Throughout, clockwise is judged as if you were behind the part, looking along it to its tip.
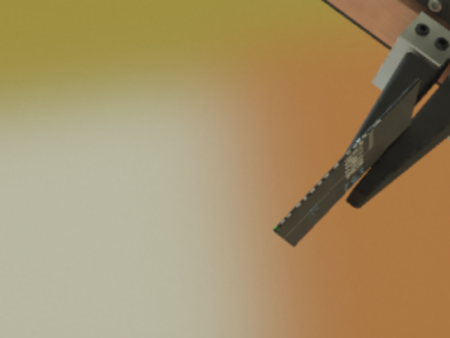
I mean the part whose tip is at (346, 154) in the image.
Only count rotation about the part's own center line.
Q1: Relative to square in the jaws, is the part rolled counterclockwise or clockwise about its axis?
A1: Counterclockwise

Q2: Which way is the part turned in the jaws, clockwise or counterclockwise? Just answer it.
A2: Counterclockwise
